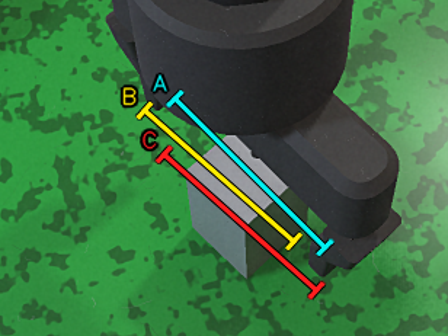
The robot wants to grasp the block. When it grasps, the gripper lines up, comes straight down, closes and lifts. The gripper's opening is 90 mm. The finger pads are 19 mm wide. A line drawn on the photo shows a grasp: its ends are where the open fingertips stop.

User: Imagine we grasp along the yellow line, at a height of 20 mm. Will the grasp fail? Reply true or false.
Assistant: false
